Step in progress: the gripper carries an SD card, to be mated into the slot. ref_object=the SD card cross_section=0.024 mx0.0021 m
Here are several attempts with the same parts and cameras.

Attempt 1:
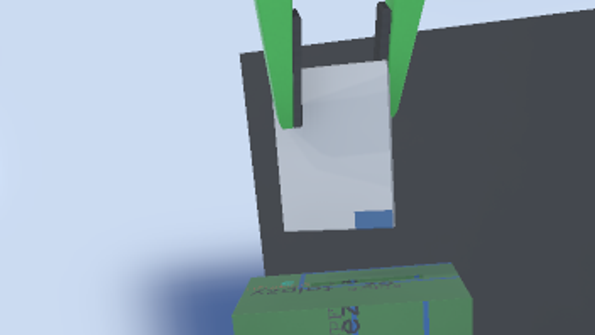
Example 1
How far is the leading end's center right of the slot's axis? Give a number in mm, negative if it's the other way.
-5.3
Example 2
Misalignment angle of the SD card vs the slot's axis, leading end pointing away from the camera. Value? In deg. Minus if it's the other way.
-2

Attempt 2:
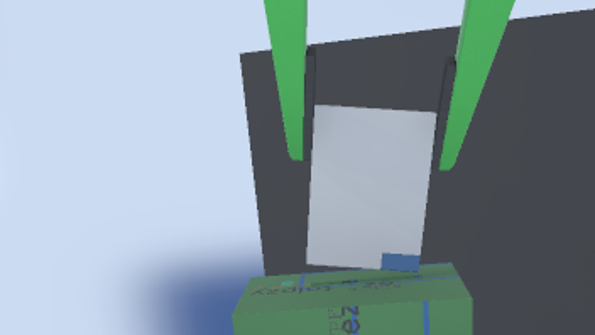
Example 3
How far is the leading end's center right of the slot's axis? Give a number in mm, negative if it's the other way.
-0.8
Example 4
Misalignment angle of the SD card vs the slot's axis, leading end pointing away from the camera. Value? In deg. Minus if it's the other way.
3

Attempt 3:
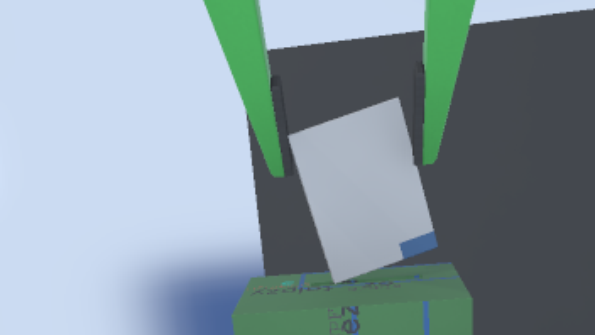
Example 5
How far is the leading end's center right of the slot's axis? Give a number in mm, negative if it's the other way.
4.3
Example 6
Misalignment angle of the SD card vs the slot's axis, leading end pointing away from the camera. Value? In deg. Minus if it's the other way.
0

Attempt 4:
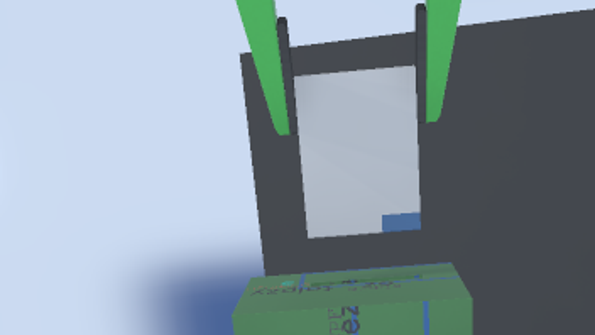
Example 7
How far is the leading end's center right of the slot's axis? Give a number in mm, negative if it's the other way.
0.0
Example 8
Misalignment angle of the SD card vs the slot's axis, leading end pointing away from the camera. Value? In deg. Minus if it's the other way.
0

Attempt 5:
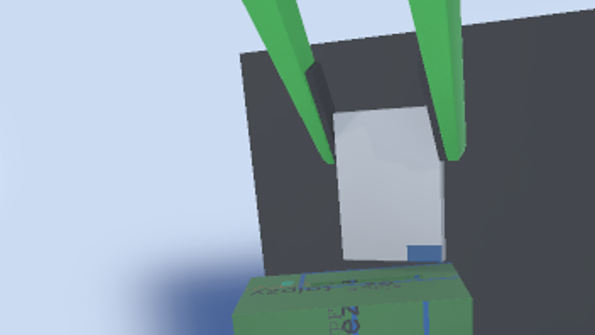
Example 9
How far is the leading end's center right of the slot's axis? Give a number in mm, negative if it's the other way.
6.0
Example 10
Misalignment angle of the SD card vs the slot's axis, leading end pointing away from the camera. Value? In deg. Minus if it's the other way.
0

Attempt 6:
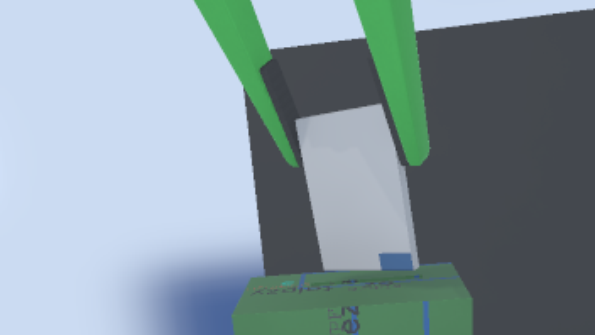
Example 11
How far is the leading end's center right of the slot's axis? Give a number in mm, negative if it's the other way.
0.7

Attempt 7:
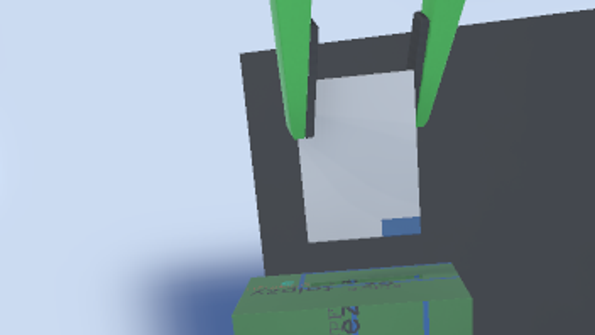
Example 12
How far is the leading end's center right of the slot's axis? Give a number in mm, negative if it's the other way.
0.0
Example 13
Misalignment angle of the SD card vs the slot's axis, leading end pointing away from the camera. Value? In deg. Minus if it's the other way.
1
